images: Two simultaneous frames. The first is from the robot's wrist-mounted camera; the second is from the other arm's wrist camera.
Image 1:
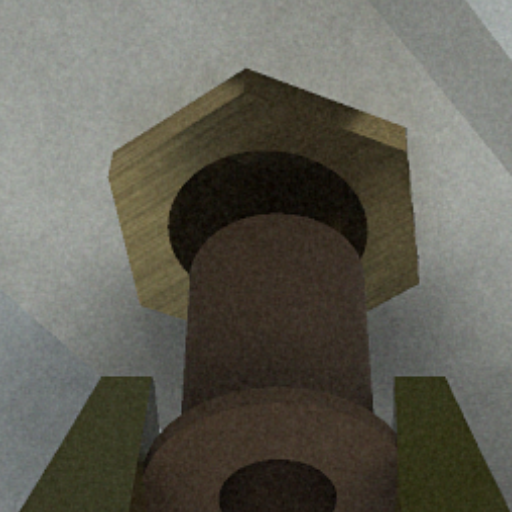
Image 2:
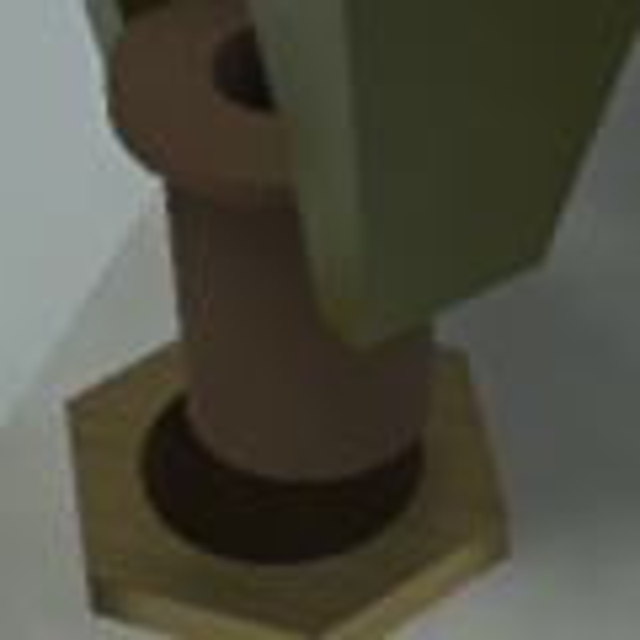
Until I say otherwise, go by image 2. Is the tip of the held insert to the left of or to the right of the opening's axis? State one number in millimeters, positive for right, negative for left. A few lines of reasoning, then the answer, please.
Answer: Tip at (310, 392), opening at (281, 458)
Gap along the axis ≈ 4.4 mm
Pushed straight in, it lands at (312, 431)
Its miss has a component of 33.2 px right
Scale that way ≈ 12.65 px/mm
Offset = 33.2 / 12.65 = 2.6 mm
Answer: 2.6
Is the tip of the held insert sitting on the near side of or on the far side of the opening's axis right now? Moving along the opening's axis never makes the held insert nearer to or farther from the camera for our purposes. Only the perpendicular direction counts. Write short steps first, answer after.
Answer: Image 2: tip at (310, 392), opening at (281, 458)
Image 1: tip at (277, 281), opening at (267, 231)
Let g be the gap along the axis, d the offset away from image 2's camera, and s the offset to the right in image 2
s ≈ 2.6 mm
In image 2 it looks 5.0 mm out along the axis: 0.69 g + 0.72 d - 0.01 s = 5.0
In image 1 it looks 1.4 mm across the axis (right is positive): 0.9 d - 0.43 s = 1.4
Solving: g = 4.4 mm, d = 2.8 mm
Answer: Far side
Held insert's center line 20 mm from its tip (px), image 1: (277, 412)
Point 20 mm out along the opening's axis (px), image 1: (260, 355)
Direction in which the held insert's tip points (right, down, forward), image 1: [-0.03, -0.63, 0.77]
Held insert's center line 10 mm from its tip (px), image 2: (304, 296)
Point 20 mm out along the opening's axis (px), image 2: (268, 270)
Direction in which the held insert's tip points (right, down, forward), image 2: [0.07, 0.69, 0.72]
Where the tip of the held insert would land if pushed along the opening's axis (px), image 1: (278, 256)
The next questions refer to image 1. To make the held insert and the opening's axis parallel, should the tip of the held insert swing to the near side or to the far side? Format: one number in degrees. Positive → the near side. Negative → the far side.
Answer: -1
